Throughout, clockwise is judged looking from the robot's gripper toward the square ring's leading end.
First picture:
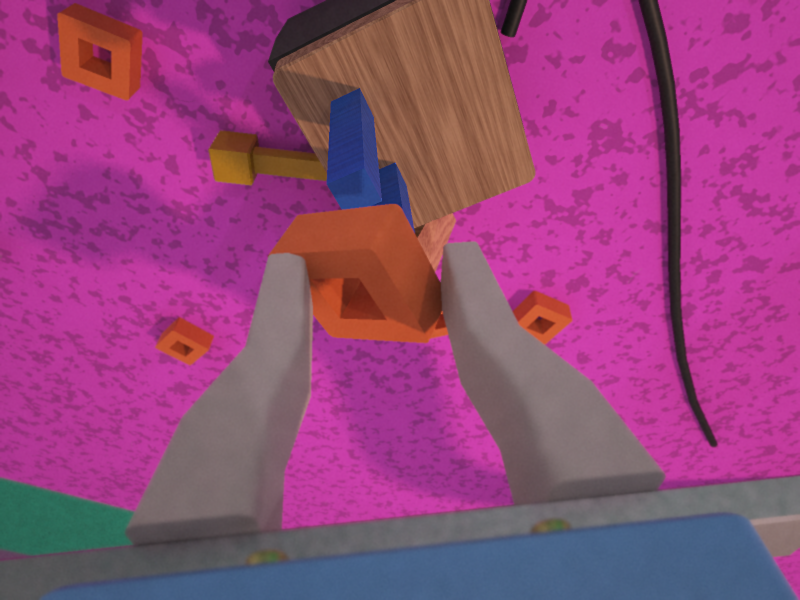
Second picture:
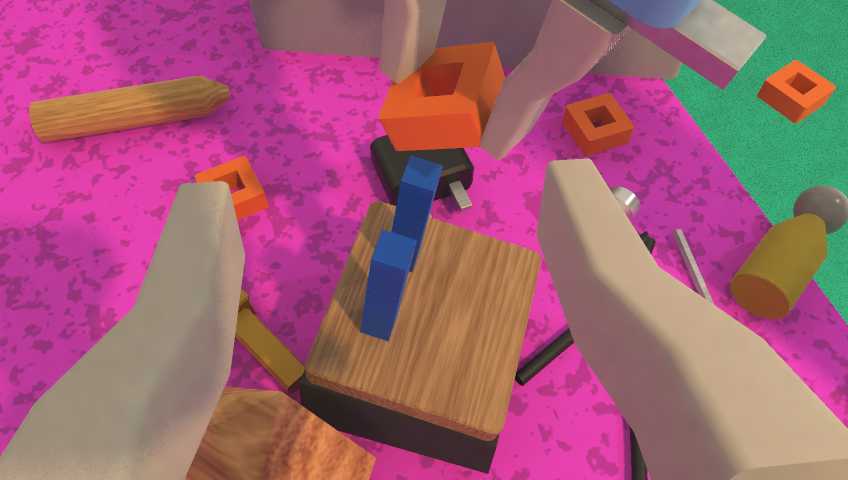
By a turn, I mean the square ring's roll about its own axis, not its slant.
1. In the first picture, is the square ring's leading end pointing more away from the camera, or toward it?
away
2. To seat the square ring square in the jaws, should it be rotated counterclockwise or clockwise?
clockwise
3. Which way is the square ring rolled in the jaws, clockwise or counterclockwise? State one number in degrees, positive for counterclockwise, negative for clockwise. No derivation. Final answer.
28
